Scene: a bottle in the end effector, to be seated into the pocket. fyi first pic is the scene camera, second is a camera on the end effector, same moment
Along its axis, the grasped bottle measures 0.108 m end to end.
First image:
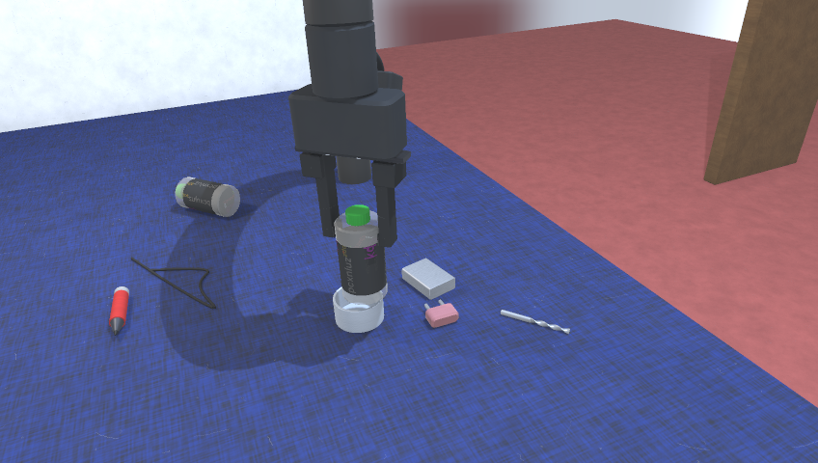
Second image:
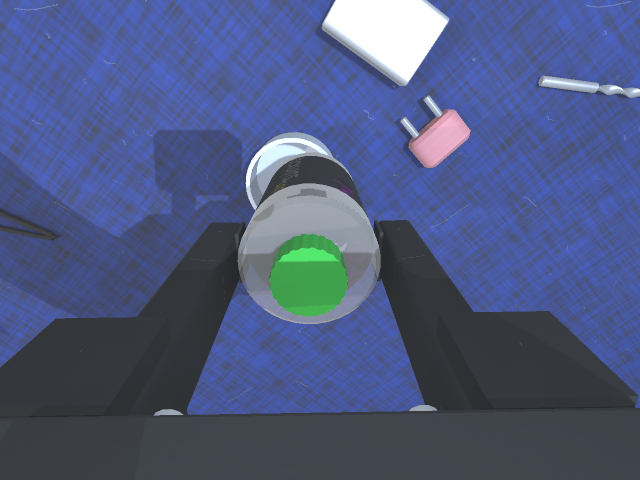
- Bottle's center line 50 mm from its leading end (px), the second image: (310, 223)
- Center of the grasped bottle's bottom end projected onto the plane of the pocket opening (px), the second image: (312, 190)
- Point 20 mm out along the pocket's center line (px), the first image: (356, 282)
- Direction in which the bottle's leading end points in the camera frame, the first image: [0.04, 0.87, 0.50]
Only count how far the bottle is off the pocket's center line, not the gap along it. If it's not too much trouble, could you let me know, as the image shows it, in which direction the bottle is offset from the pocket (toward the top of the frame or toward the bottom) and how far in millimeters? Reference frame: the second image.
Toward the bottom of the frame, 3.1 mm
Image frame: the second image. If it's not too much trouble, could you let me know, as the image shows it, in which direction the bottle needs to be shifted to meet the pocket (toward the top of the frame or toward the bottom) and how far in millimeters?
Toward the top of the frame, 3.1 mm
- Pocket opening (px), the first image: (357, 296)
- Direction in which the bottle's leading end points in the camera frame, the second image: [-0.01, -0.38, 0.92]
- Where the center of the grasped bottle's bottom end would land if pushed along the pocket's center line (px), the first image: (365, 299)
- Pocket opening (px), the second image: (292, 186)
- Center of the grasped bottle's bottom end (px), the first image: (365, 292)
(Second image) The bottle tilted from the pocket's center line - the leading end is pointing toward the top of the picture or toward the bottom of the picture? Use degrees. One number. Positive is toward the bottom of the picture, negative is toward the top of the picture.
0.0
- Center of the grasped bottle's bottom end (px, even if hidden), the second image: (311, 195)
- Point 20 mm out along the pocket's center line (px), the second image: (290, 194)
